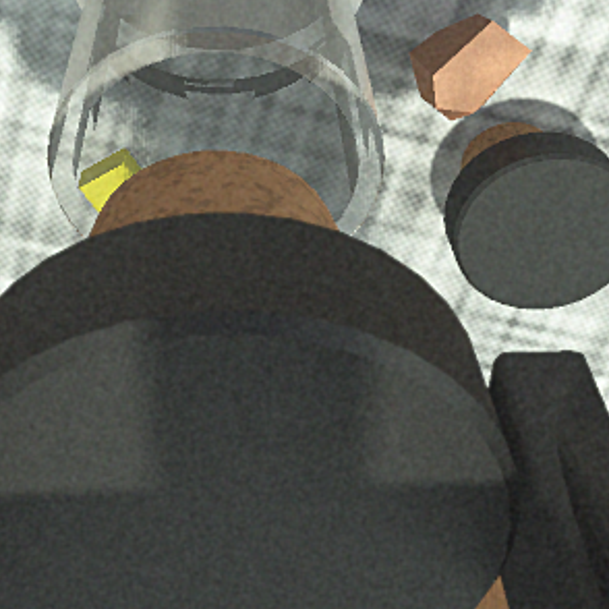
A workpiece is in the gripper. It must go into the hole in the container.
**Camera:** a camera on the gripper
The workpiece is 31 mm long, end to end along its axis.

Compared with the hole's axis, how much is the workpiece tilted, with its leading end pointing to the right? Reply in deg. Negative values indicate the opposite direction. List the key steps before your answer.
Leading end at [214, 251]
30 mm back along its center line: [221, 530]
If it were straight, that would be at [209, 549]
The difference has a component of 11.0 px to the right
At about 13.52 px/mm, that's 11.0 / 13.52 = 0.8 mm
Its tail end leans asin(0.8 / 30) = 2° that way, so its leading end points to the left
=> -2
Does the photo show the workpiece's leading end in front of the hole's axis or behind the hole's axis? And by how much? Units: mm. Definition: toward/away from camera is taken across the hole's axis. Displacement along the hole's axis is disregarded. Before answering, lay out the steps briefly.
Leading end at [214, 251], hole at [215, 171]
Gap along the axis ≈ 10.4 mm
Pushed straight in, it lands at [215, 183]
Its miss has a component of 11.8 px away from the viewer
Scale that way ≈ 6.86 px/mm
Offset = 11.8 / 6.86 = 1.7 mm
=> behind, 1.7 mm
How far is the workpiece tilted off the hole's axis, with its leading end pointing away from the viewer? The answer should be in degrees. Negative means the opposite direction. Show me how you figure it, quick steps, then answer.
If it were straight, the workpiece would be seen about 45° from end-on
It's seen about 41° from end-on
Its tail end leans 45 - 41 = 4° toward the viewer, so its leading end points away from the viewer
=> 4
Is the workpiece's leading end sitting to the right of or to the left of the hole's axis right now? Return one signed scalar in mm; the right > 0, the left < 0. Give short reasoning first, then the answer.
Leading end at [214, 251], hole at [215, 171]
Gap along the axis ≈ 10.4 mm
Pushed straight in, it lands at [215, 183]
Its miss has a component of 0.4 px to the left
Scale that way ≈ 8.92 px/mm
Offset = 0.4 / 8.92 = 0.0 mm
=> 0.0
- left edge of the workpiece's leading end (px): [91, 252]
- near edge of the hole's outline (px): [217, 52]
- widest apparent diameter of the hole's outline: 285 px
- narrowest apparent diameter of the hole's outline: 220 px
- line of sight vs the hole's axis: 41 degrees
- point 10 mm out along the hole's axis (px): [214, 236]
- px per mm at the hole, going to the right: 9.0
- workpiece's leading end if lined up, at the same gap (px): [214, 239]
